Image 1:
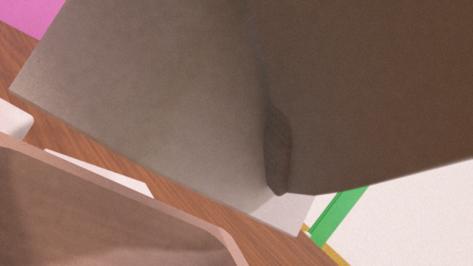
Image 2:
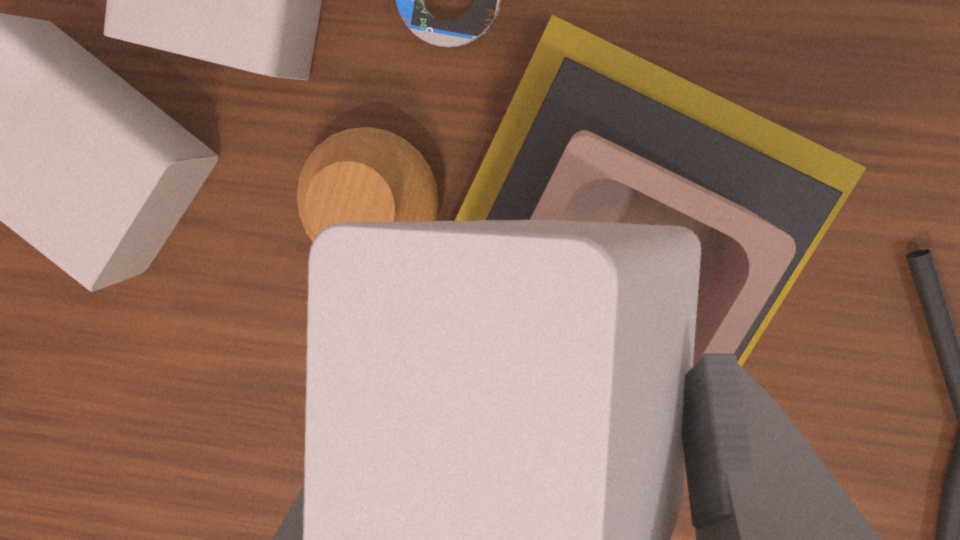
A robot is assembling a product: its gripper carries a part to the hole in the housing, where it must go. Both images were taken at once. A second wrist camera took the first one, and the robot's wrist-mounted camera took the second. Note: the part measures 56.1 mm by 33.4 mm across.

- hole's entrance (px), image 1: [133, 248]
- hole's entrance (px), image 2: [603, 338]
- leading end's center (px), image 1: [179, 179]
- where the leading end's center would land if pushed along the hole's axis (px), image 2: [601, 340]
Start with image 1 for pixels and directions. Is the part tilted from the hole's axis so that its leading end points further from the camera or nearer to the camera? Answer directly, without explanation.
nearer
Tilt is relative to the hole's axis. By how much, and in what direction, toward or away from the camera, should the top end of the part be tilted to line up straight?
15° toward the camera
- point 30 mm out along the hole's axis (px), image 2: [607, 389]
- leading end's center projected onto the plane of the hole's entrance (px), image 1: [131, 247]
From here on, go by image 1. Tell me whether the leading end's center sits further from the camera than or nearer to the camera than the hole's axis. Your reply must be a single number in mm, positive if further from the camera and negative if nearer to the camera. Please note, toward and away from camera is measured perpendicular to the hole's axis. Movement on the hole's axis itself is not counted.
-0.3
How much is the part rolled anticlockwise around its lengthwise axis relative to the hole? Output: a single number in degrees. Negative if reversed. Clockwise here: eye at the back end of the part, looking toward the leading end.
25
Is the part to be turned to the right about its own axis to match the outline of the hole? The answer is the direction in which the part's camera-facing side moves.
no
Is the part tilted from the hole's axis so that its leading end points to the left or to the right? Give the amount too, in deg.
7° right
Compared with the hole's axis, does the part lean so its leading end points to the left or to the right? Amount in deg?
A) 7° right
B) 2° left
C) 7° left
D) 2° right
A
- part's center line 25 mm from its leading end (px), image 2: [569, 395]
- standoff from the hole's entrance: 16.6 mm
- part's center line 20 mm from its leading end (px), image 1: [229, 87]
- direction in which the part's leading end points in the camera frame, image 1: [-0.46, 0.88, -0.15]
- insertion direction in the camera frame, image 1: [-0.58, 0.81, 0.10]
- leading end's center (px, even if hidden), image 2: [603, 366]
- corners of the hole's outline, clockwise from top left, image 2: [587, 165], [764, 253], [617, 495], [459, 414]
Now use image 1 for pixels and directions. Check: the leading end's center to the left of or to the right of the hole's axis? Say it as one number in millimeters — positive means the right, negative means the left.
-0.5
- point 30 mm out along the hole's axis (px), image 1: [223, 122]
